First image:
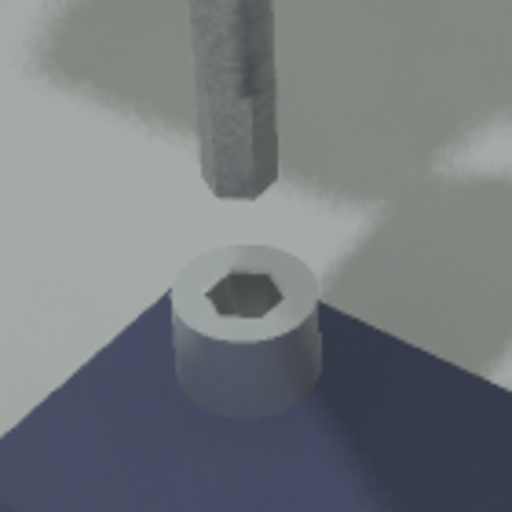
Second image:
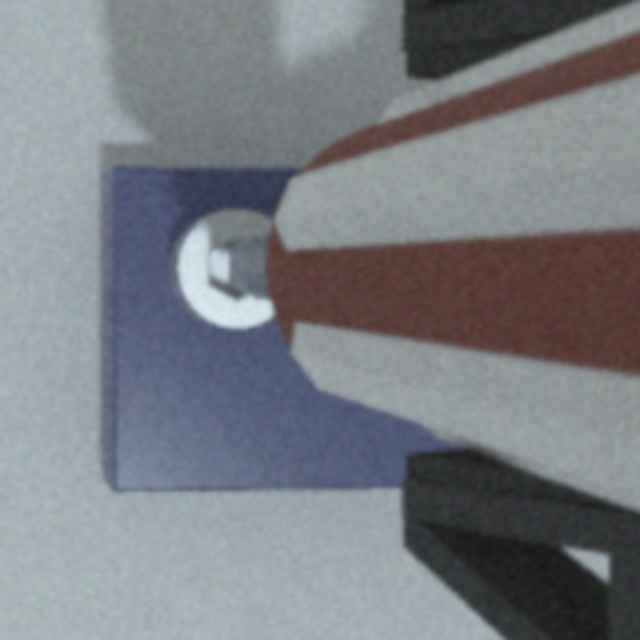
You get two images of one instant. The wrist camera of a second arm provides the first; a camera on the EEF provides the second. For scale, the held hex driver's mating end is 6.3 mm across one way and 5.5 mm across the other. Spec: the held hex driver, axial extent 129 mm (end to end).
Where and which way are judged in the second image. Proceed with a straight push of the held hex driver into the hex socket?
Yes. It's lined up and straight, so push it straight in.
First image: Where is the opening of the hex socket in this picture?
[244, 292]
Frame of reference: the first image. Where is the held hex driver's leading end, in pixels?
[239, 180]
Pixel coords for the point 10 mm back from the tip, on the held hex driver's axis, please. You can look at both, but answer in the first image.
[234, 74]
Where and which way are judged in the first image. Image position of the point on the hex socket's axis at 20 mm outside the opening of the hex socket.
[235, 89]
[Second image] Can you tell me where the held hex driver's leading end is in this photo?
[255, 267]
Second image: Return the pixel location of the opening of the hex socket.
[237, 268]
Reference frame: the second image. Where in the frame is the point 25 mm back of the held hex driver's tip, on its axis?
[304, 267]
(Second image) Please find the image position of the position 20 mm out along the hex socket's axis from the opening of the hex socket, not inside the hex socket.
[270, 266]
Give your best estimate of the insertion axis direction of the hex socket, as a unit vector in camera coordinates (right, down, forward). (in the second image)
[-0.09, 0.01, 1.00]
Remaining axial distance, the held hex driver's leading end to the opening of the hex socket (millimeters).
11 mm
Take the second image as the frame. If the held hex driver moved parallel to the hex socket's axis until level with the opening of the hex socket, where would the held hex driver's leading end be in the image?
[237, 268]
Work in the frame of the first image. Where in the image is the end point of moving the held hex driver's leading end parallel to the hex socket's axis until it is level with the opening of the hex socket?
[244, 292]
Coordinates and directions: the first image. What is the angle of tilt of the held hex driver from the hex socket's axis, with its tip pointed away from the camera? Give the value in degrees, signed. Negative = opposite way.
0
